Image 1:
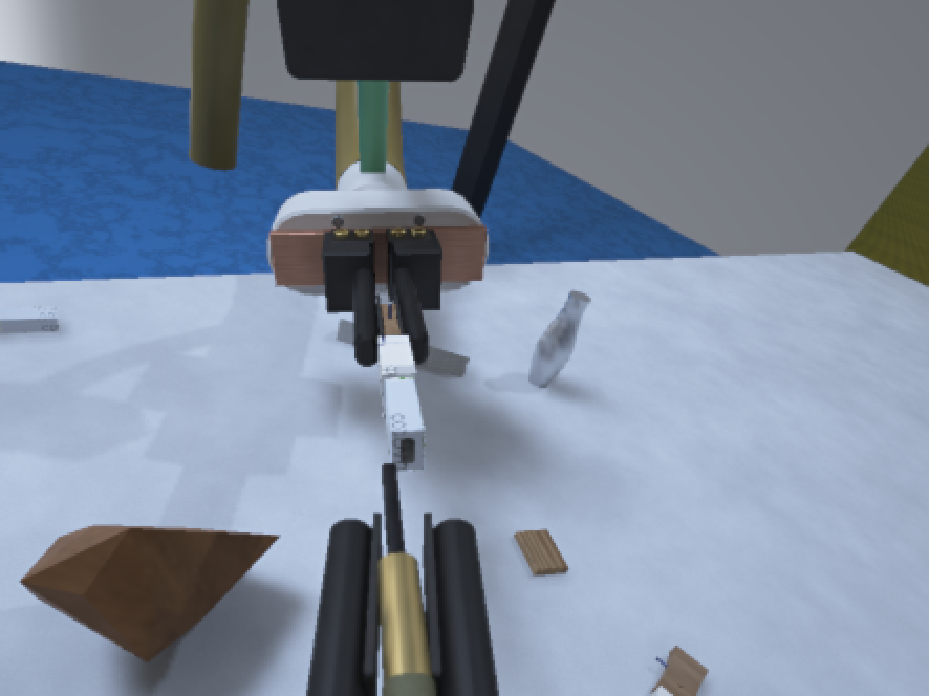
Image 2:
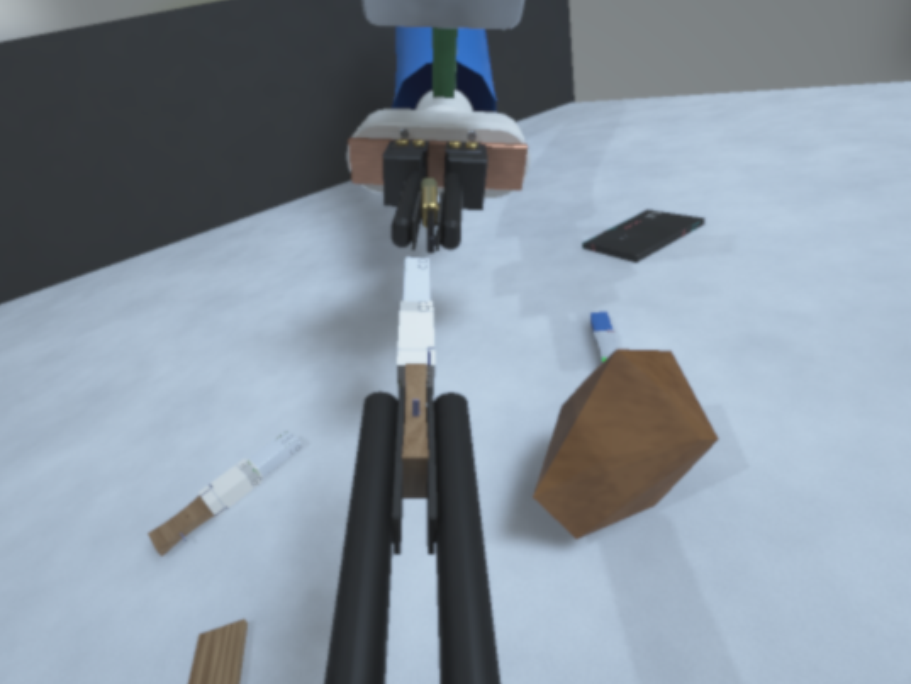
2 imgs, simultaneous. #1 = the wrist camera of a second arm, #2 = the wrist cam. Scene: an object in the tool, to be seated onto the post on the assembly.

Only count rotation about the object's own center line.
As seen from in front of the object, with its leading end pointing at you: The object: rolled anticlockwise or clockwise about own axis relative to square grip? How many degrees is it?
0°
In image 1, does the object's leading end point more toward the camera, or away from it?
Toward
